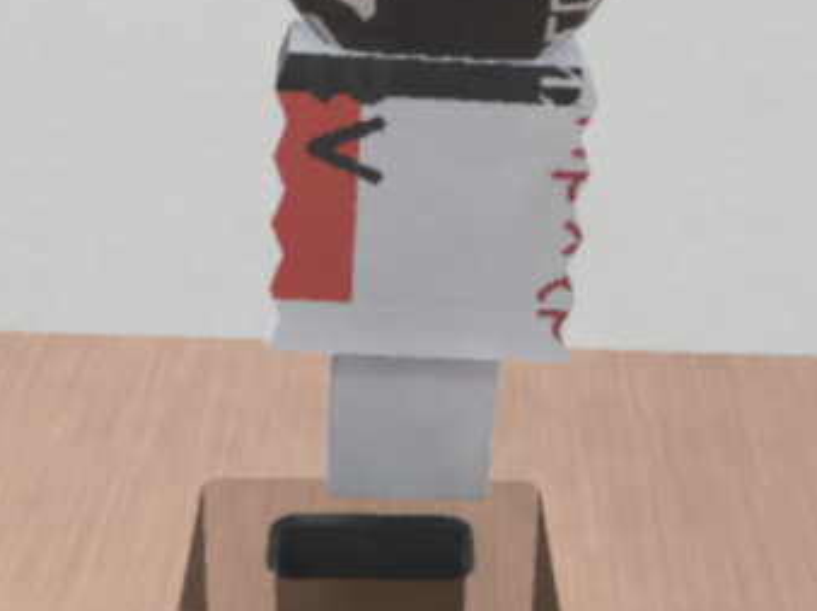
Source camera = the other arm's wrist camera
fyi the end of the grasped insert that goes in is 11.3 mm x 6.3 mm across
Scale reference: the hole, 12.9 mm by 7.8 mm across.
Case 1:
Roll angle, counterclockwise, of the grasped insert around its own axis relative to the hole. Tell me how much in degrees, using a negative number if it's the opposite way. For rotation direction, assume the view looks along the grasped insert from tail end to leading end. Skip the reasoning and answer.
1
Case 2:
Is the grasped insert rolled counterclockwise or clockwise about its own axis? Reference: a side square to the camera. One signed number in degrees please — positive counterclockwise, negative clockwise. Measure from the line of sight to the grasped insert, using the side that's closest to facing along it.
4
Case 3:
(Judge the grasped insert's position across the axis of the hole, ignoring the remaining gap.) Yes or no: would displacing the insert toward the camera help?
Yes
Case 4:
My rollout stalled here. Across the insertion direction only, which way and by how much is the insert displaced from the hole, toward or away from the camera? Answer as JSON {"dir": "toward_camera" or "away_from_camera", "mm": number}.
{"dir": "away_from_camera", "mm": 5.3}
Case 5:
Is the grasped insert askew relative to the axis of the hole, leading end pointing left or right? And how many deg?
Left, 2°
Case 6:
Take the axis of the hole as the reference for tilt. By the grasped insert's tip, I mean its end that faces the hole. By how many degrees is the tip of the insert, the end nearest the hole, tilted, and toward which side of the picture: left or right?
2° to the left
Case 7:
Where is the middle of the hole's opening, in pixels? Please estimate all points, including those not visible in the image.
(370, 545)
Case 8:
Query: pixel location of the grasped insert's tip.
(405, 478)
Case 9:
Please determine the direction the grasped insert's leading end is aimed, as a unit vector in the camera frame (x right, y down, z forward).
[-0.06, 0.89, 0.45]
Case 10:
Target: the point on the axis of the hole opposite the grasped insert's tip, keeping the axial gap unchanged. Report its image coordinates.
(371, 514)
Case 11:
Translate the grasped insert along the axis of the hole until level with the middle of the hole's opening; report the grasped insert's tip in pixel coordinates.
(405, 509)
